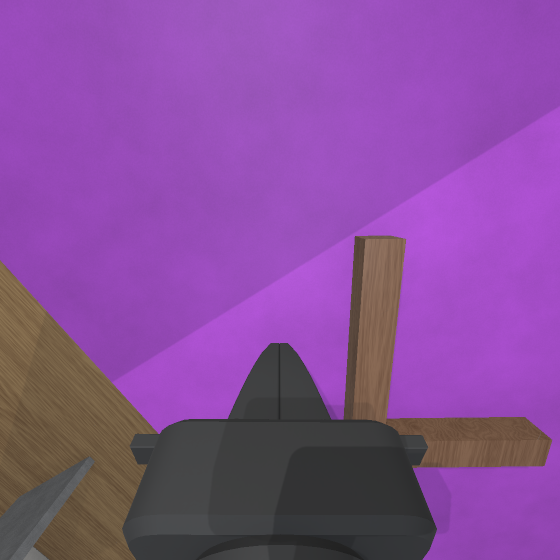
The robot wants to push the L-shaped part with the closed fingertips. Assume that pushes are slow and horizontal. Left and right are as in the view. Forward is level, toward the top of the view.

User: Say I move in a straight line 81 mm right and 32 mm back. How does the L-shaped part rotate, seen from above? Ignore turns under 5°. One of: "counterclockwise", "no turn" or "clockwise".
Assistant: no turn

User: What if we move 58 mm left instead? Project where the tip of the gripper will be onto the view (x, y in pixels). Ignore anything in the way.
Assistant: [189, 348]

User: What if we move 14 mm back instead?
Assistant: [279, 367]

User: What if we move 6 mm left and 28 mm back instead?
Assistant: [270, 386]

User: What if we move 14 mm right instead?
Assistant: [301, 347]

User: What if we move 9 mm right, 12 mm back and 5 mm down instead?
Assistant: [292, 359]
